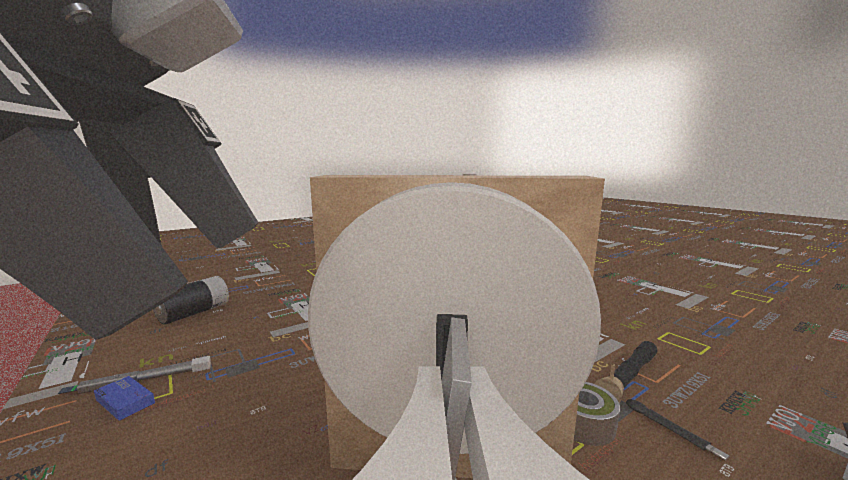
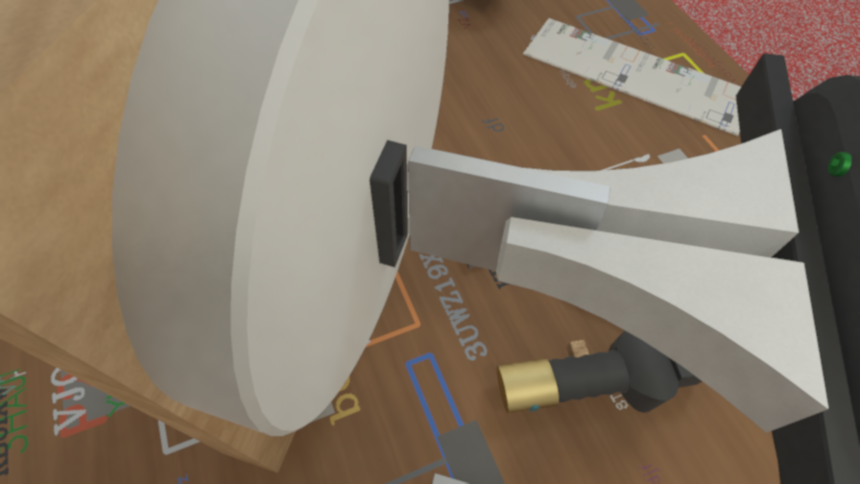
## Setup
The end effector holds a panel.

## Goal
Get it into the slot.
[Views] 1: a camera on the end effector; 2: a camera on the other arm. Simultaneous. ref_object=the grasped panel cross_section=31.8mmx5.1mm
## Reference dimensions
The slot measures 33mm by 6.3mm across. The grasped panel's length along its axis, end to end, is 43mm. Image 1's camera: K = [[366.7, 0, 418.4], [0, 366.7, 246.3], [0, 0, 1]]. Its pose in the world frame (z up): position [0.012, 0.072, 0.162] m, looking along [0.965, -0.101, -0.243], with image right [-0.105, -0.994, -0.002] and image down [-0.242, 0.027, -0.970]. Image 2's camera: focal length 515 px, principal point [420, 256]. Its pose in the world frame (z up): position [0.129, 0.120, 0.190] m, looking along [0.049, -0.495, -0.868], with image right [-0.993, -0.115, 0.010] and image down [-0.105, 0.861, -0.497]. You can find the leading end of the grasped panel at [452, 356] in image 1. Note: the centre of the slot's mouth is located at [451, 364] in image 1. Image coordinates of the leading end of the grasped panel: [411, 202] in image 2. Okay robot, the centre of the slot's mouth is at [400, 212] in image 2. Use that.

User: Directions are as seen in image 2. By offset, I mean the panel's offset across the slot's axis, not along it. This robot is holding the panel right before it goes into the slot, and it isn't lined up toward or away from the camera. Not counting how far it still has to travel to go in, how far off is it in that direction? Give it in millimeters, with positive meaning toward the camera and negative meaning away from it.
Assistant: +4.4 mm
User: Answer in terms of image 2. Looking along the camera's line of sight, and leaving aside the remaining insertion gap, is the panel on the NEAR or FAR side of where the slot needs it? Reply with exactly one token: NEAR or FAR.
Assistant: NEAR
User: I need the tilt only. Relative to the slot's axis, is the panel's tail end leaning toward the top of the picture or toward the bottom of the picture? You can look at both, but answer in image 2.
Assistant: Up
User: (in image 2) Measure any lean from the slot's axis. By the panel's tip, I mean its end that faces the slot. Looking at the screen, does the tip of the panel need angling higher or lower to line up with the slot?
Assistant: Higher
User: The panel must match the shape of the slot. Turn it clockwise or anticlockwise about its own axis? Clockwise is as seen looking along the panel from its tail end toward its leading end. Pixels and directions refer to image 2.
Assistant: Anticlockwise
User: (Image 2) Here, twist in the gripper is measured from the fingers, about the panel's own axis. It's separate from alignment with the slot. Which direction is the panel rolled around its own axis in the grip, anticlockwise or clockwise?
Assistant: Clockwise
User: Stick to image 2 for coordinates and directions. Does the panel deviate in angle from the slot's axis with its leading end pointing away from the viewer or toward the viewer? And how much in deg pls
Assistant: 2° away
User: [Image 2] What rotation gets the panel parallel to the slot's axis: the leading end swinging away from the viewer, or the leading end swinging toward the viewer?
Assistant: Toward
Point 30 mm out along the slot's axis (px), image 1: [450, 415]
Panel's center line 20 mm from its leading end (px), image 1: [452, 385]
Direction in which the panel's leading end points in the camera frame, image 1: [0.08, -0.20, 0.98]
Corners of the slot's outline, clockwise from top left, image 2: [402, 161], [405, 236], [397, 254], [393, 181]
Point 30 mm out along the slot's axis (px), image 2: [514, 243]
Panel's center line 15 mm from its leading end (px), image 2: [471, 215]
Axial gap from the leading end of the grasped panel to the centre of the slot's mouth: 3.1 mm
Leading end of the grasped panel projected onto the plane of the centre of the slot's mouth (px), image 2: [399, 199]
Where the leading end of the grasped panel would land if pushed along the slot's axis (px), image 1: [452, 351]
